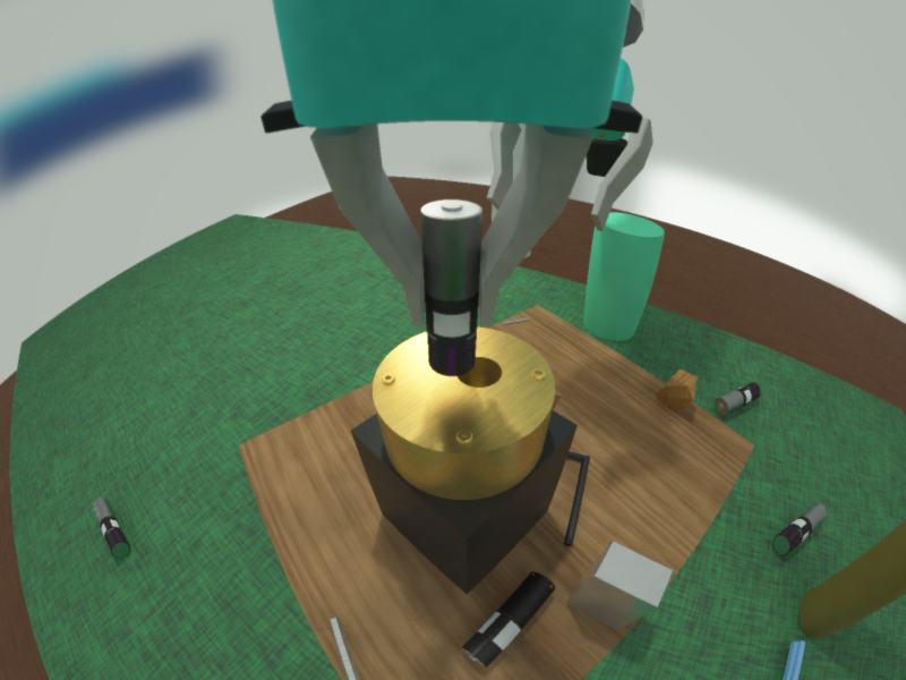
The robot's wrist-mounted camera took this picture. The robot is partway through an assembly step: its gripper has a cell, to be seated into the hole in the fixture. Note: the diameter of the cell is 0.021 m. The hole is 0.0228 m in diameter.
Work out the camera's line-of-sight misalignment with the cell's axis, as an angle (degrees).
47.4°

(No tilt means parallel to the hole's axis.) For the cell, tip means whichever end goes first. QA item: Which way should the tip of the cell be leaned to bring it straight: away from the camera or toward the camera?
The tip should be leaned 2.8° toward the camera.

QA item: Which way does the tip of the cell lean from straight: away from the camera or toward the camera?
The tip leans 2.8° away from the camera.

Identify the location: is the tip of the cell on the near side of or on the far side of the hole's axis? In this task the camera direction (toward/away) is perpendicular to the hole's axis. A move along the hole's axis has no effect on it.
near side

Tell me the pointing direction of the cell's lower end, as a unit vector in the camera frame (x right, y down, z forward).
[0.00, 0.75, 0.66]

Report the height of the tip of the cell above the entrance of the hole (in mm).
15.0 mm

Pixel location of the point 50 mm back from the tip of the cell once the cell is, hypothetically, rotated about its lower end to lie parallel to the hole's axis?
(447, 256)

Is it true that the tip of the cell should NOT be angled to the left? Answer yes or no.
yes

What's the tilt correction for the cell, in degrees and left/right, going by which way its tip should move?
1.9° right

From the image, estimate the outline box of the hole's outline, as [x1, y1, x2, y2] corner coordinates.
[456, 357, 502, 387]

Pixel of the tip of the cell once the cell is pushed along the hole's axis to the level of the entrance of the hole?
(452, 385)

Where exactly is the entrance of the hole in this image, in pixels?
(478, 371)

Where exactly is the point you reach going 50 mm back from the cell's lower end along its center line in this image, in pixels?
(451, 259)

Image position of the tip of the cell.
(451, 360)
